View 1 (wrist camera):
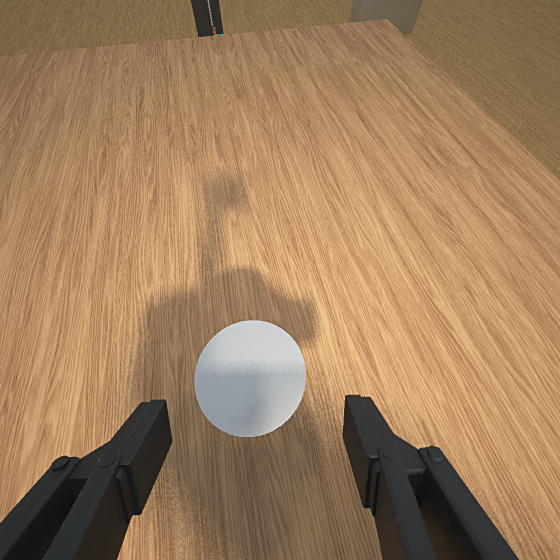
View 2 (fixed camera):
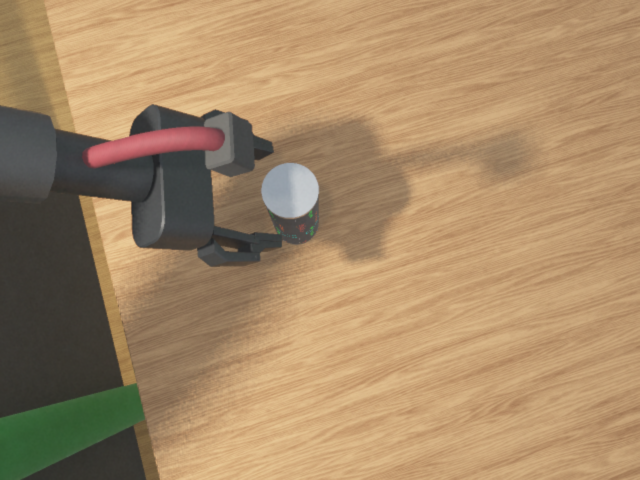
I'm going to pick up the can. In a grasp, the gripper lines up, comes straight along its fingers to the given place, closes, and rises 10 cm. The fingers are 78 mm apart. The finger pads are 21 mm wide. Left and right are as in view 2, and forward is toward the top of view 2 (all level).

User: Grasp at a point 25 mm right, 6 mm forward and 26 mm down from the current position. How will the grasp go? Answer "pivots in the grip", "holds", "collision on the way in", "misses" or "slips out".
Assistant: holds
